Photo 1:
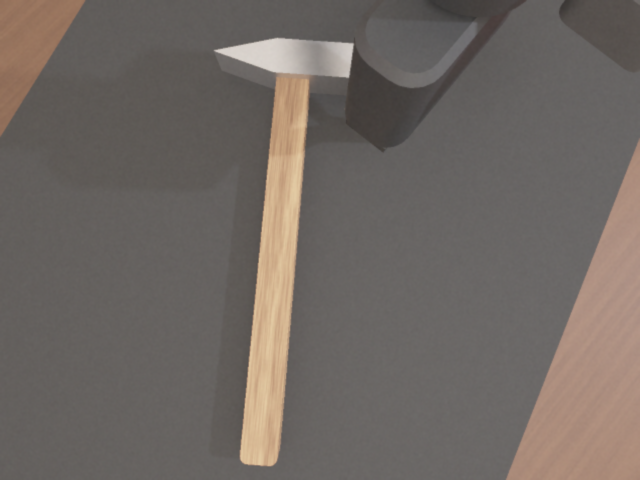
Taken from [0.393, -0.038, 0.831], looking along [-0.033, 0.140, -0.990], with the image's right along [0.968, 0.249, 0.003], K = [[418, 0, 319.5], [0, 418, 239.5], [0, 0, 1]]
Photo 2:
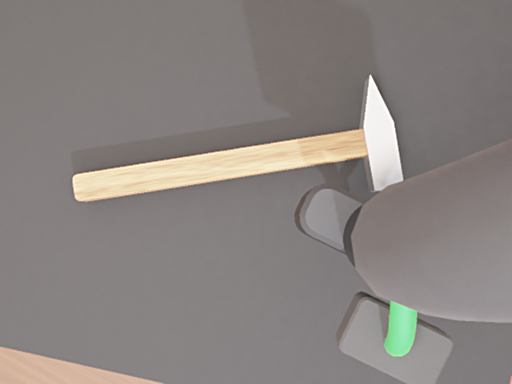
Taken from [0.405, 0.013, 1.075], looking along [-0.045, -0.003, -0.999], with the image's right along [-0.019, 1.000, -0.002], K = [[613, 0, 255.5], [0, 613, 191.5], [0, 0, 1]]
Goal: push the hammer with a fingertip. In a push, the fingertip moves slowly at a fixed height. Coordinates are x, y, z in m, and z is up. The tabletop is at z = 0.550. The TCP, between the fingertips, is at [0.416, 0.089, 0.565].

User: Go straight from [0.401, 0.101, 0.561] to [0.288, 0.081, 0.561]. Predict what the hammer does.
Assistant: It slides, and turns clockwise by about 35° (seen from above).
